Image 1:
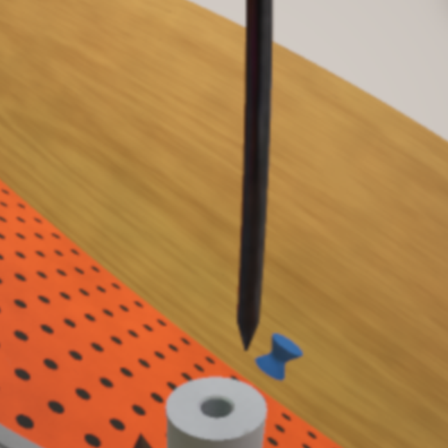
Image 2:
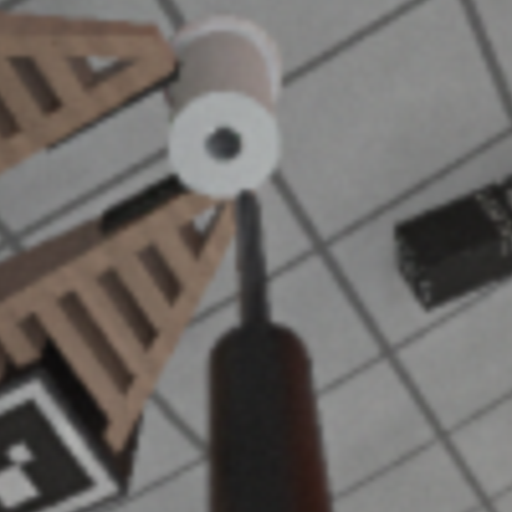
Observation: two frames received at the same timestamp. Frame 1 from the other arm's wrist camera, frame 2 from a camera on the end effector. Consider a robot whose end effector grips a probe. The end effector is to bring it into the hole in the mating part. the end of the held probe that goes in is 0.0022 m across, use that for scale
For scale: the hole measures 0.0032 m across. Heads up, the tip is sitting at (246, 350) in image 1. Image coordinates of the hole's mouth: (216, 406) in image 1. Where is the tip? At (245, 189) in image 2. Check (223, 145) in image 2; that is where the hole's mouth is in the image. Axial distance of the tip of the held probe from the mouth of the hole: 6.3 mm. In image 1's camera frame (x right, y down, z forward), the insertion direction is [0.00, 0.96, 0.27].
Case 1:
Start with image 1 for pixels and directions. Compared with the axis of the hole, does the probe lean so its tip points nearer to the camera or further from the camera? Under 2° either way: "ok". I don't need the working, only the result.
ok

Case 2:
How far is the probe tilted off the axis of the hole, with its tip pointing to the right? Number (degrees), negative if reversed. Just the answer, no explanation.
0.0

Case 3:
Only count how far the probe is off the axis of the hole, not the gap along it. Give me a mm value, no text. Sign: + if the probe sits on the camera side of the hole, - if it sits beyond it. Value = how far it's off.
-0.8
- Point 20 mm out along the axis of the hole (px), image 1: (223, 214)
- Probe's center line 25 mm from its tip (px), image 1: (258, 75)
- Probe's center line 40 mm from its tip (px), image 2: (262, 412)
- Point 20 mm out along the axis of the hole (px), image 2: (227, 225)
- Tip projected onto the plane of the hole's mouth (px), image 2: (243, 166)
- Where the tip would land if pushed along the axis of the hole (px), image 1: (242, 402)

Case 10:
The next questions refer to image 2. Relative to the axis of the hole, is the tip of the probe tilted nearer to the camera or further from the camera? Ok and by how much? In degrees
0.0°

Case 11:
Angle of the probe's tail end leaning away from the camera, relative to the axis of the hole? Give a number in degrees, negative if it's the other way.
0.0

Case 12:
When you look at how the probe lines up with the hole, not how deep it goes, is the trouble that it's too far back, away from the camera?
Yes
